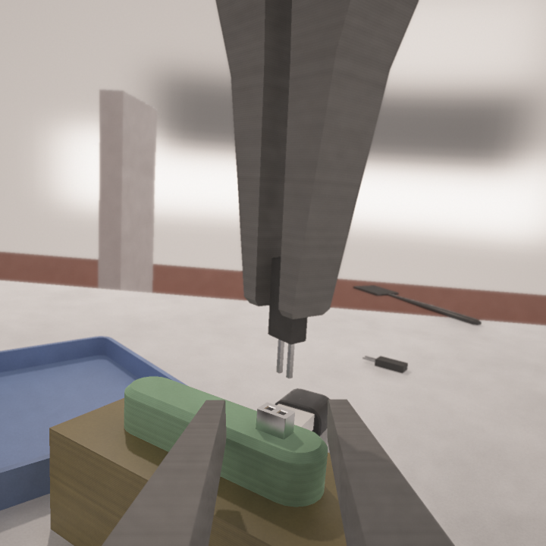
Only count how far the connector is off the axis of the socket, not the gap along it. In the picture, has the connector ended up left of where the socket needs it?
No
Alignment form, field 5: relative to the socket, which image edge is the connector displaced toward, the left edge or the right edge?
Right edge
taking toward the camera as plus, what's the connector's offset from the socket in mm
+4.4 mm
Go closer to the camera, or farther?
Farther.
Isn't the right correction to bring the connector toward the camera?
No
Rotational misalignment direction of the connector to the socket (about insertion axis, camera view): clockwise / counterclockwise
clockwise
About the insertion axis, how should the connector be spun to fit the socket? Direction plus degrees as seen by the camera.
CCW 18.3°
